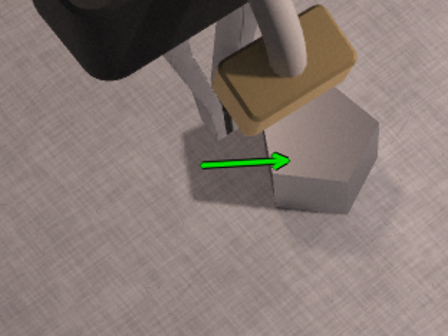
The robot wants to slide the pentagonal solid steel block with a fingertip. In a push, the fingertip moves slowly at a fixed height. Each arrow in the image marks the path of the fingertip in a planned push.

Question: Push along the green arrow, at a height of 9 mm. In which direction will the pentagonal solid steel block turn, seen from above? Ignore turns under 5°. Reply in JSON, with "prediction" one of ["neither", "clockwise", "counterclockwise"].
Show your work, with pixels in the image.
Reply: The push goes from (202, 165) to (286, 160).
In the image, it goes mostly right.
The center of mass is at (317, 150). Projected to the push's height, it's at (318, 160).
The push's line passes through the center of mass.
Pushing right, through the center of mass, slides it with almost no turn.
Answer: {"prediction": "neither"}
